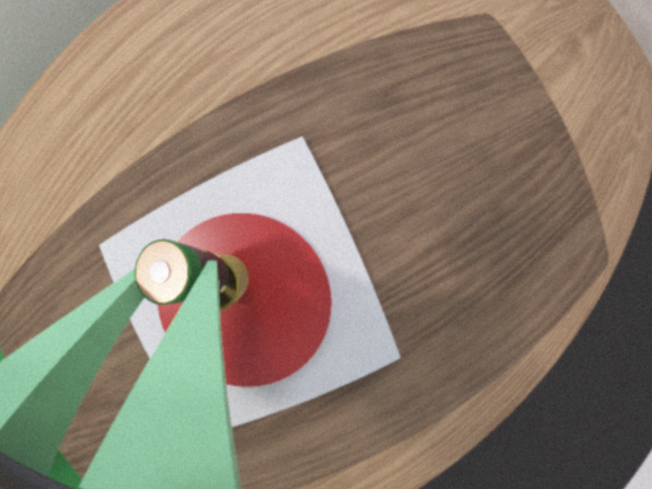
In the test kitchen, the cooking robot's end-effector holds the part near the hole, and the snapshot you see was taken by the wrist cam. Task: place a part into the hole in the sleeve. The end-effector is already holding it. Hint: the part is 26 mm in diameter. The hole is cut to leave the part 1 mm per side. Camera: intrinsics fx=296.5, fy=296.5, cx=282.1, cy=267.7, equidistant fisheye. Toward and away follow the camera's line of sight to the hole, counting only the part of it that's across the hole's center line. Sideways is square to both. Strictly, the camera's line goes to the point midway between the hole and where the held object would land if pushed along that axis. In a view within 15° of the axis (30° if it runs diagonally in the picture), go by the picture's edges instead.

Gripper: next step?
Swing the part's tail end 8° toward the bottom of the picture and 2° toward the viewer, pivoting on its tip. Move the part 5.8 mm toward the bottom of the picture. Then guide it straight in.
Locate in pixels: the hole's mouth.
(212, 284)
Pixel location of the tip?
(206, 275)
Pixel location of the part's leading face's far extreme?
(186, 283)
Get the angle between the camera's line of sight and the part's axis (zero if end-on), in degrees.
22°
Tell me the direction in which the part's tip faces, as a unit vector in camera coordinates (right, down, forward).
[0.12, 0.05, 0.99]
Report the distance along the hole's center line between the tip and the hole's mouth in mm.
2.1 mm
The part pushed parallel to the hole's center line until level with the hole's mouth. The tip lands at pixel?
(207, 274)
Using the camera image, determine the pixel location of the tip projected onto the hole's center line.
(211, 284)
